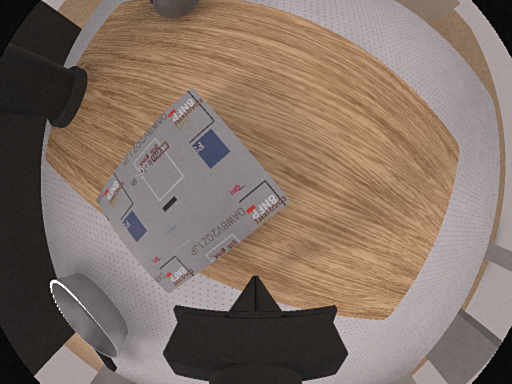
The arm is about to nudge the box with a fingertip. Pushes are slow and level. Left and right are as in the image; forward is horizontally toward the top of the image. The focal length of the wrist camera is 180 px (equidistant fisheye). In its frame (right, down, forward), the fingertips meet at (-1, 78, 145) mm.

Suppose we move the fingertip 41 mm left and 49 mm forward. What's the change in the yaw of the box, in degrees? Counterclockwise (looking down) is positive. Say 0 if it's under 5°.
0

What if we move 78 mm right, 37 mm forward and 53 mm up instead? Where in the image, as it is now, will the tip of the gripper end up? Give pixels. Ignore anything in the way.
(378, 266)
